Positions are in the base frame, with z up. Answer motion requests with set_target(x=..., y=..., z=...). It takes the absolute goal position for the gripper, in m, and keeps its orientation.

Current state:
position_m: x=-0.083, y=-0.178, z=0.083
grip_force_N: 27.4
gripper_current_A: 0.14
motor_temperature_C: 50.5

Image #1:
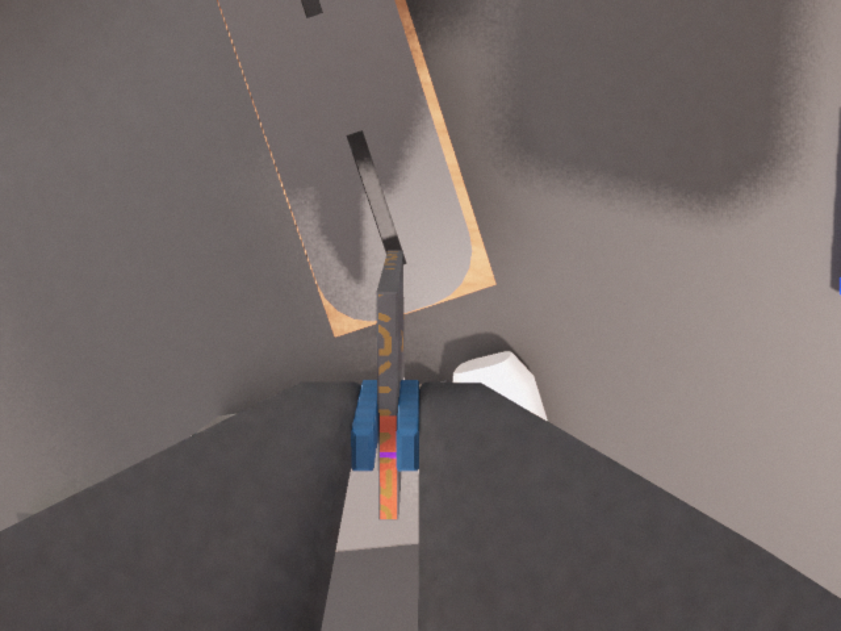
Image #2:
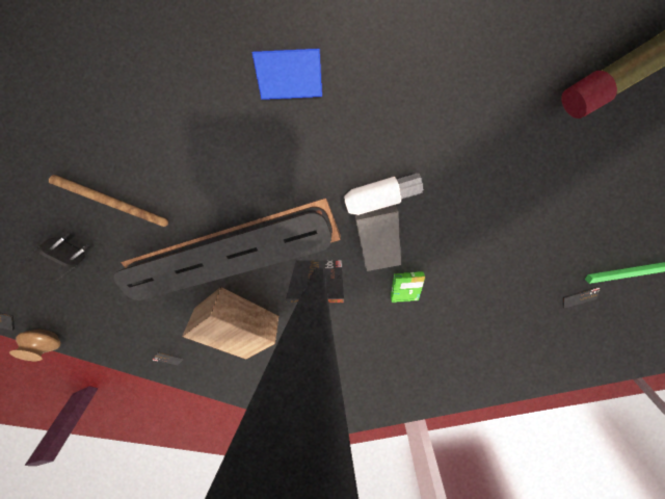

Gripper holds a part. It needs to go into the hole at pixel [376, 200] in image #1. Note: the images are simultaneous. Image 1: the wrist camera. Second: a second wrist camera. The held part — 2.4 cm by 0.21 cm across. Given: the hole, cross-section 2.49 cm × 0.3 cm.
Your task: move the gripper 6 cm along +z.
set_target(x=-0.083, y=-0.178, z=0.143)

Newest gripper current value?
0.14 A
